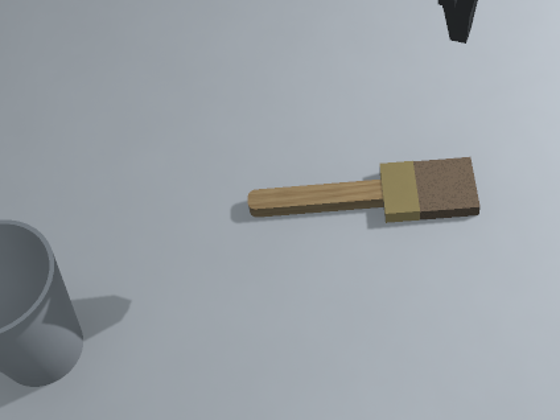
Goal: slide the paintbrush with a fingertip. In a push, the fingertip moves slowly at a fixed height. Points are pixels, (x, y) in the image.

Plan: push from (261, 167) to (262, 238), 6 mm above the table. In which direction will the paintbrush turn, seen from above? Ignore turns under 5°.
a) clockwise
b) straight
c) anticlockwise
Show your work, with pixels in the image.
In the image, it goes mostly down.
The center of mass is at (384, 192).
The push's line passes left of the center of mass.
Pushing down, left of the center of mass, turns it counterclockwise.
Answer: c
